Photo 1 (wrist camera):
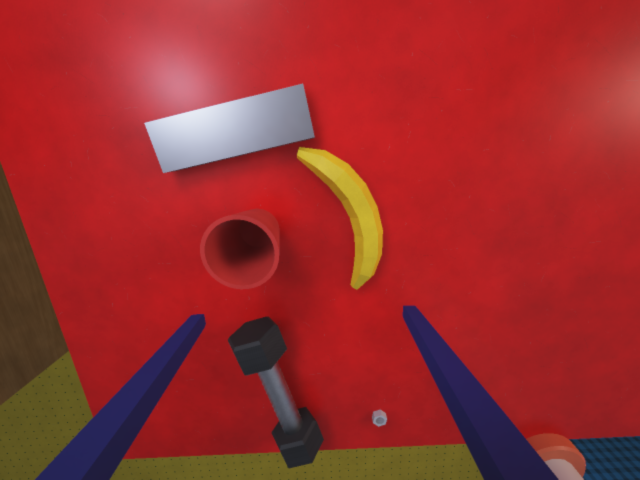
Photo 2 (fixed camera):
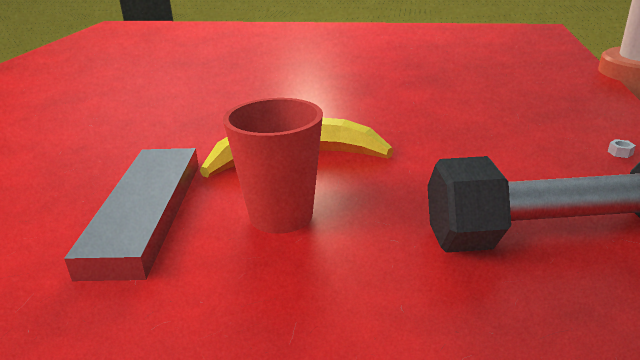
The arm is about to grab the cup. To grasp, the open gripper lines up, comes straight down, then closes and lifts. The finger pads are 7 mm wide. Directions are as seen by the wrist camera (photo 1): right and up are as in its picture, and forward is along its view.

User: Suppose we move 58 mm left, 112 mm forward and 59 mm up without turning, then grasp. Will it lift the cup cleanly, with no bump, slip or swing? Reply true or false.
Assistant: false

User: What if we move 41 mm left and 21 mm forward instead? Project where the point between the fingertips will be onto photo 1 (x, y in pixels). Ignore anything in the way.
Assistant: (231, 304)

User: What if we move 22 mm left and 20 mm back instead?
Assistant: (247, 327)
